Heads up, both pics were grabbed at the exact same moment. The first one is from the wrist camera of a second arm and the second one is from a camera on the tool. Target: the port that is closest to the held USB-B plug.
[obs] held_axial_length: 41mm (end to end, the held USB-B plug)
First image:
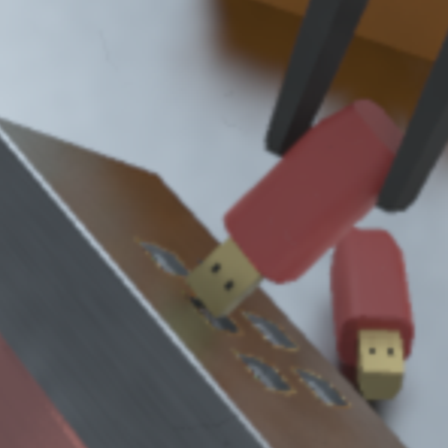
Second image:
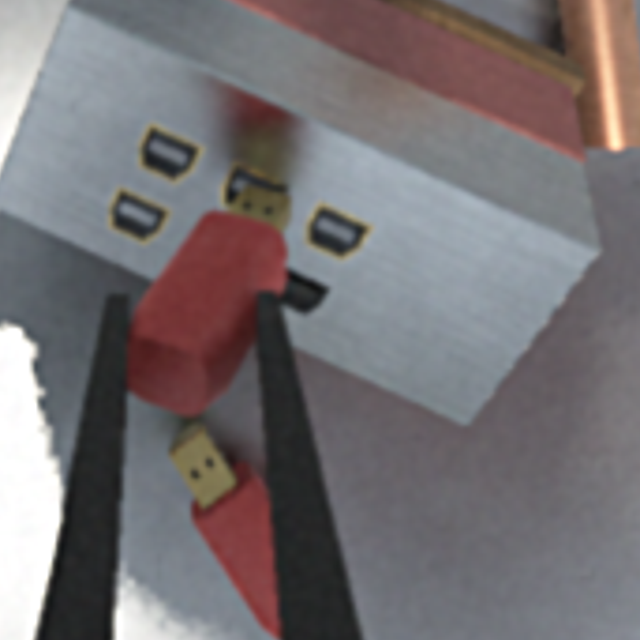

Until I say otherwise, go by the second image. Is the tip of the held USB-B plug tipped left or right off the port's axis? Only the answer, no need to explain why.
Right
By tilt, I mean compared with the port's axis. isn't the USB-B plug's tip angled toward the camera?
no
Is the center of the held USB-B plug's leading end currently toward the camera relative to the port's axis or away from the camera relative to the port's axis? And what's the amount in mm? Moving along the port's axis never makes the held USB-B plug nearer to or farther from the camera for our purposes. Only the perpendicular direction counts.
1 mm away
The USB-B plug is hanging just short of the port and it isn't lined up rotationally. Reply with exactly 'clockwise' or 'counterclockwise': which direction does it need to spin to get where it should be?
clockwise
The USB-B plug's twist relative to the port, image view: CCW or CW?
CCW
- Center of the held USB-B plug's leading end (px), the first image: [209, 297]
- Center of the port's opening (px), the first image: [215, 315]
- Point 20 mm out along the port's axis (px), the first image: [286, 215]
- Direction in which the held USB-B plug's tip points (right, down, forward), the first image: [-0.68, 0.67, 0.30]
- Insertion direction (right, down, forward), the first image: [-0.57, 0.81, 0.15]
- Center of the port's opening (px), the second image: [251, 194]
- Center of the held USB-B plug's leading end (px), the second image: [268, 209]
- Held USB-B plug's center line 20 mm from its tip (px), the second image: [223, 281]
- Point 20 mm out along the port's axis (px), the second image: [231, 280]
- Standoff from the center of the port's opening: 1 mm
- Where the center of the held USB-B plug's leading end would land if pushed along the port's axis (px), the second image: [269, 204]
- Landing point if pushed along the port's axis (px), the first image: [205, 303]
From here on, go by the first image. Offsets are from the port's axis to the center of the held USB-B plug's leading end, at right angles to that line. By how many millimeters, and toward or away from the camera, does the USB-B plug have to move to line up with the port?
2 mm toward the camera.
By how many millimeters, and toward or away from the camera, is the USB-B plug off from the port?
2 mm away from the camera.
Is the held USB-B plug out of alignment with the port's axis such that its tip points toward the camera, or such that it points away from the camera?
Away
